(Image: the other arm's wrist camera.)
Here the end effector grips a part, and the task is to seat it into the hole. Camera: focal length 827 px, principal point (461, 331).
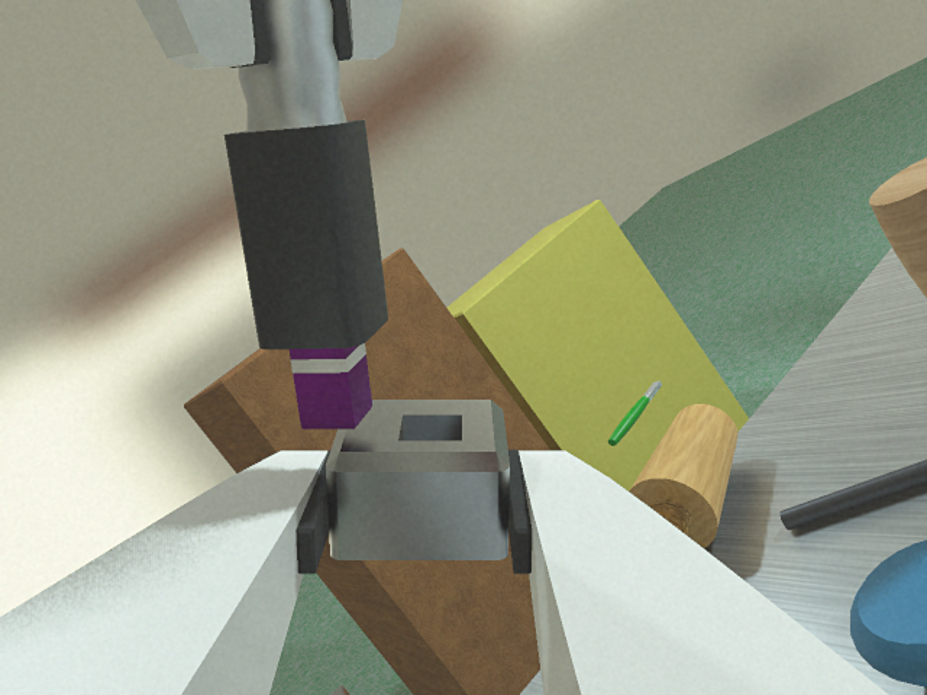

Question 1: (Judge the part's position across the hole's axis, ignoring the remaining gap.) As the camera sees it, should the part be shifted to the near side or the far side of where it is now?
the far side

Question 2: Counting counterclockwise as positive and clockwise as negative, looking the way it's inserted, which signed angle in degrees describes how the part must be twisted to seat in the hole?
12°

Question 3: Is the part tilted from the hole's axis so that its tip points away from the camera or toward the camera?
toward

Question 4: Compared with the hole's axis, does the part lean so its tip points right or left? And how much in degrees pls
5° right

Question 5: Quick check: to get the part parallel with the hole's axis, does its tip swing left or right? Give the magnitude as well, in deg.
5° left

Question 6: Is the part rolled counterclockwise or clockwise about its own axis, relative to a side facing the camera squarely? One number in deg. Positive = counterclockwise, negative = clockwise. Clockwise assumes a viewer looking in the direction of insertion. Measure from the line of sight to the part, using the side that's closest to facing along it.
-23

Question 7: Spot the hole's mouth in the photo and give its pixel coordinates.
(431, 427)

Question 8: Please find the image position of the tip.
(338, 418)

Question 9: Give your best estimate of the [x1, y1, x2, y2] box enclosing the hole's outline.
[398, 414, 462, 440]

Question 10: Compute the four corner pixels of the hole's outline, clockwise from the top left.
(402, 414), (462, 414), (462, 440), (398, 440)

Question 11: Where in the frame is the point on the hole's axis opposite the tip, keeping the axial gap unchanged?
(431, 410)

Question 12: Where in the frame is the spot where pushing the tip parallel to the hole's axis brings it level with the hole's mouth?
(338, 435)

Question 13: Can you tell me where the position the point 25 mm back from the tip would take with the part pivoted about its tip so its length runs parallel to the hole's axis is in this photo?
(329, 246)
